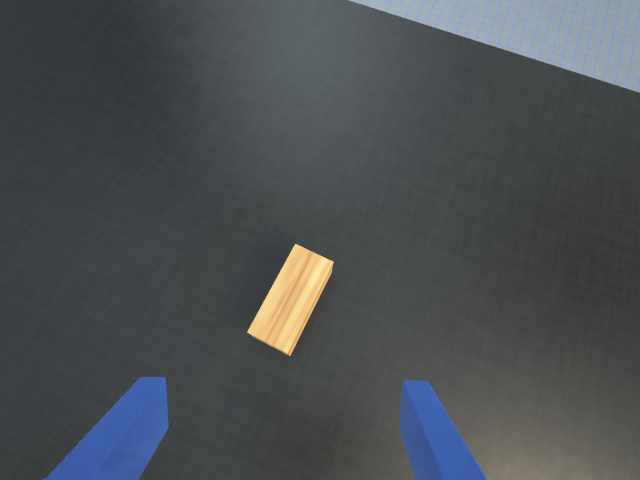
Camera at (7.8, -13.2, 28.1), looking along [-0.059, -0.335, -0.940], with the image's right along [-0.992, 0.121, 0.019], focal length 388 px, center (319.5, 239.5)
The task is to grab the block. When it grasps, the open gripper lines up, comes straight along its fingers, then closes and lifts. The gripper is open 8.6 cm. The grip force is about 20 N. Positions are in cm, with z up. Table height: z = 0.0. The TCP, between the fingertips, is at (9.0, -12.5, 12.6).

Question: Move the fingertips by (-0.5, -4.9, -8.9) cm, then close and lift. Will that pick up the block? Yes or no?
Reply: No
